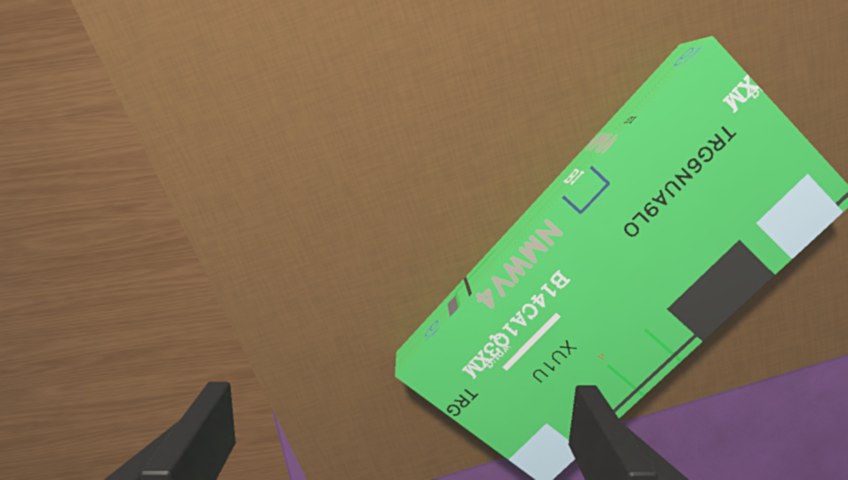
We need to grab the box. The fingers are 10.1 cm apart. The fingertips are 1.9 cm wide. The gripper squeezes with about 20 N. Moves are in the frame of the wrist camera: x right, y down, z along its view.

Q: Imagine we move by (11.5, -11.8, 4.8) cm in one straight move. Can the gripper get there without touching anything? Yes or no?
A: Yes
